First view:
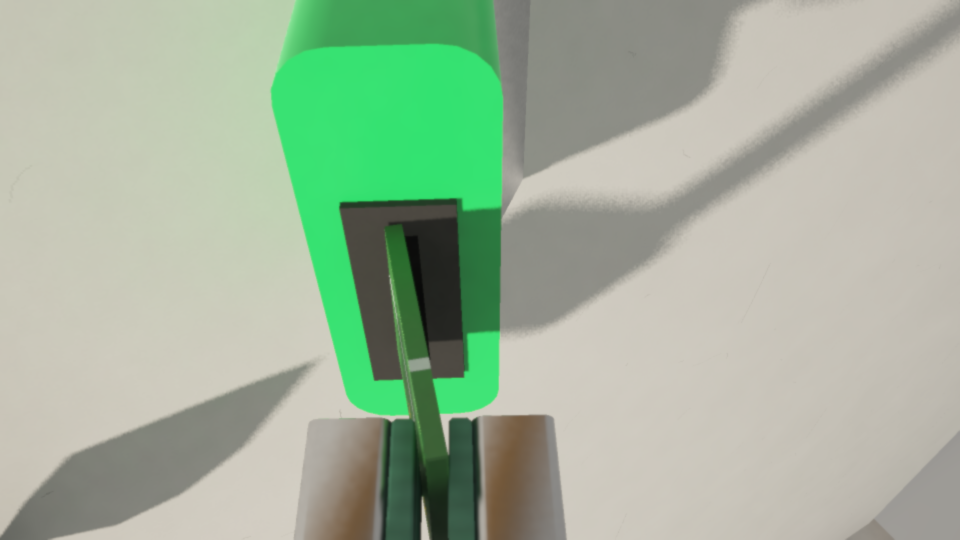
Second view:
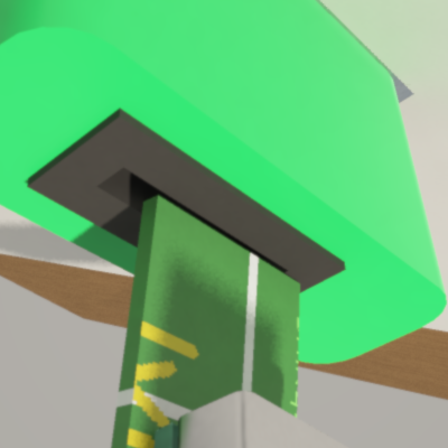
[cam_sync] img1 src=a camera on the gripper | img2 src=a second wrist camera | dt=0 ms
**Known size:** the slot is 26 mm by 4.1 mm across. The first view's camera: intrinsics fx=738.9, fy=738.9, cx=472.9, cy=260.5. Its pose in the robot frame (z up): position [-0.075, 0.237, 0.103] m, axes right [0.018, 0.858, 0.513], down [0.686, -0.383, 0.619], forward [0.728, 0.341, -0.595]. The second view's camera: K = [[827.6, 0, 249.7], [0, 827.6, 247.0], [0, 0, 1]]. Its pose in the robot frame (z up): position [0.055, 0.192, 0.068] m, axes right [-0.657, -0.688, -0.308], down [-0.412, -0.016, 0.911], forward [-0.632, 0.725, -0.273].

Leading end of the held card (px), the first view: (399, 291)
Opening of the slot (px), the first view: (409, 304)
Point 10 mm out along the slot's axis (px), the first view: (407, 365)
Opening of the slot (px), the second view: (200, 231)
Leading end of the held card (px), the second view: (228, 244)
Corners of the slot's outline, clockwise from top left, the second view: (96, 186), (123, 167), (288, 270), (262, 284)
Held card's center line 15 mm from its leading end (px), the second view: (218, 371)
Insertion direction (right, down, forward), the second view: [-0.07, -0.80, 0.59]
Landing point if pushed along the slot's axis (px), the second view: (227, 240)
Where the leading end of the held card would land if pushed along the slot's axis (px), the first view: (399, 288)
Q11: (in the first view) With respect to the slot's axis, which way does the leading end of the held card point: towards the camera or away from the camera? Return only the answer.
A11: Away
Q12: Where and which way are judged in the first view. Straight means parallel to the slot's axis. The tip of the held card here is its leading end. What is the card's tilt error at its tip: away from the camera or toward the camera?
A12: The tip is off by 2° away from the camera.
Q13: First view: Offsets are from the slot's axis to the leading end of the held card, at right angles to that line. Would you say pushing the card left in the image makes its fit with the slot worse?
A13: Yes
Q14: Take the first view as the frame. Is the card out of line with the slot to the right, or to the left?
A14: left
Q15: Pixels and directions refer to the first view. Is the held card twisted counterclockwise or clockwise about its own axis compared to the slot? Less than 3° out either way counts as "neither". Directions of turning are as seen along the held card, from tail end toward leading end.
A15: neither
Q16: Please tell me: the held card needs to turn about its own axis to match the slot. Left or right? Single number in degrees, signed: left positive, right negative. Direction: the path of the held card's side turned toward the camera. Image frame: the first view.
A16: +1
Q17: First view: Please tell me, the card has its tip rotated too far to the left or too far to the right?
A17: Too far to the left.
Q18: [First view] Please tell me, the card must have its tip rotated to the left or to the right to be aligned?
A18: To the right.
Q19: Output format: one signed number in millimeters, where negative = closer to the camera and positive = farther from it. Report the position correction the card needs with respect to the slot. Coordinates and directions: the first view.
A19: 3
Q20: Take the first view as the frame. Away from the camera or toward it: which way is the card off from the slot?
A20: toward
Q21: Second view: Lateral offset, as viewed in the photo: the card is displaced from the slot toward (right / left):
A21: Right
